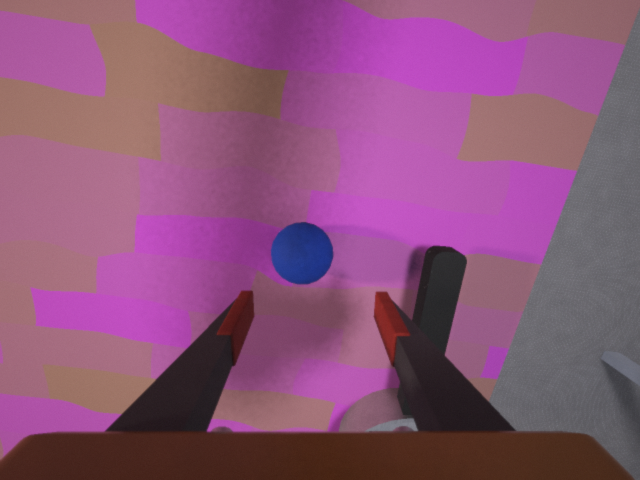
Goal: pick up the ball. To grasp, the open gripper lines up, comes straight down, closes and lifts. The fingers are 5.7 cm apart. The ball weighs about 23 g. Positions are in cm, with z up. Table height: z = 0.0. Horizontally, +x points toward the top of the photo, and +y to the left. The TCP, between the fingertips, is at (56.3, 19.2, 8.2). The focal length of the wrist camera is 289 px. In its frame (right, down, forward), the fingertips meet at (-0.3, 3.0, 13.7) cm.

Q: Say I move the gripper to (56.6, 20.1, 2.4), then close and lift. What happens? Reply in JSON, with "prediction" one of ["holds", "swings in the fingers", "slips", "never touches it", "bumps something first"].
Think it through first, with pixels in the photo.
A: Open fingertips: (257, 256) and (343, 257)
Their height above the table: 2.4 cm
Way in: clear.
The fingers overlap it by 1.8 cm from their tips.
Width at the pads: 4.0 cm
Once gripped, the pads press on it about 10° from head-on.
Weight: about 23 g
Center of mass: (302, 253), 0.1 cm horizontally from the middle of where it's gripped
The pads can hold that.
Answer: {"prediction": "holds"}

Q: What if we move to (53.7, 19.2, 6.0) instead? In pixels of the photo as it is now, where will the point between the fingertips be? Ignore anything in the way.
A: (314, 326)

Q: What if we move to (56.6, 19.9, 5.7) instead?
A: (302, 277)

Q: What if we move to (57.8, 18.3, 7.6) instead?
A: (332, 268)

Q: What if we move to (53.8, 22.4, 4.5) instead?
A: (263, 311)

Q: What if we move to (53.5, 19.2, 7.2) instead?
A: (314, 341)

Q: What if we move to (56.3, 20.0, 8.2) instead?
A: (298, 304)
